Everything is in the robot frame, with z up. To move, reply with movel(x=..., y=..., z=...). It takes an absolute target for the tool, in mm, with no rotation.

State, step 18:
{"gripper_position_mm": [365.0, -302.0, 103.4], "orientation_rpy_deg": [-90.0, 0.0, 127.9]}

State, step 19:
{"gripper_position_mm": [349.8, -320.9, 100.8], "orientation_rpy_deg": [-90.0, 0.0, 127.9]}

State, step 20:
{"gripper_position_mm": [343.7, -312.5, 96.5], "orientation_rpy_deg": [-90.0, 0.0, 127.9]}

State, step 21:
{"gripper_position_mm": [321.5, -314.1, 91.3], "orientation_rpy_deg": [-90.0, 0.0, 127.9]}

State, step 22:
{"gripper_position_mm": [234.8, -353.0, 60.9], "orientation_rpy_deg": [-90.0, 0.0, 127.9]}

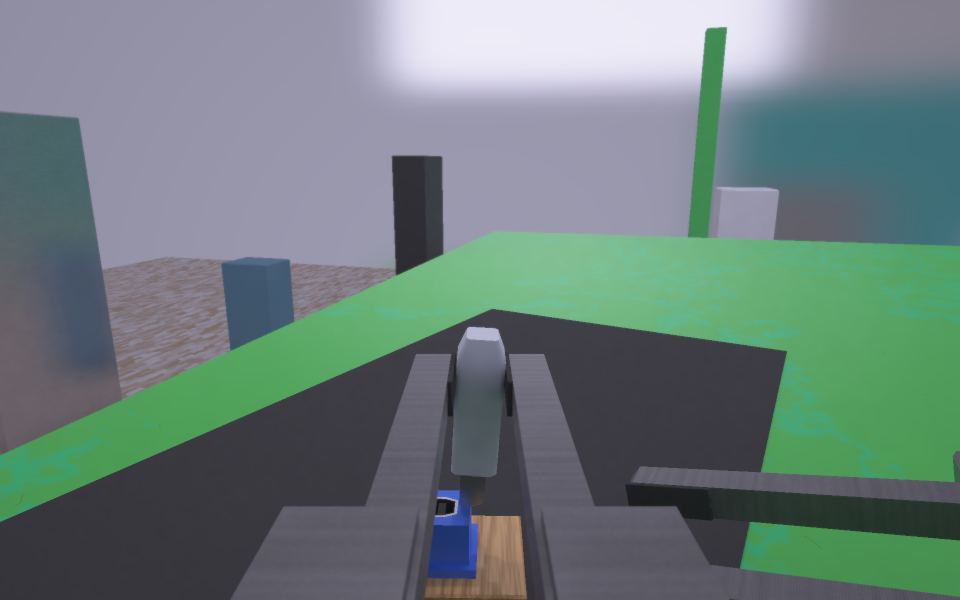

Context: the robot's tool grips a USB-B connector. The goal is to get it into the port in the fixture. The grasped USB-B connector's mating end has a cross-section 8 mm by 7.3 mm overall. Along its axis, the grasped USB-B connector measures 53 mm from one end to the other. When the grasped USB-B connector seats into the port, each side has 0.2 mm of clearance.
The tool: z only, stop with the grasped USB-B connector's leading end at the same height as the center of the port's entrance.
movel(x=234.8, y=-353.0, z=58.6)
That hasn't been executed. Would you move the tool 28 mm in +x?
movel(x=262.8, y=-353.0, z=60.9)
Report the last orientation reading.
[-90.0, 0.0, 127.9]
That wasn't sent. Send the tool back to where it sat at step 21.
movel(x=321.5, y=-314.1, z=91.3)
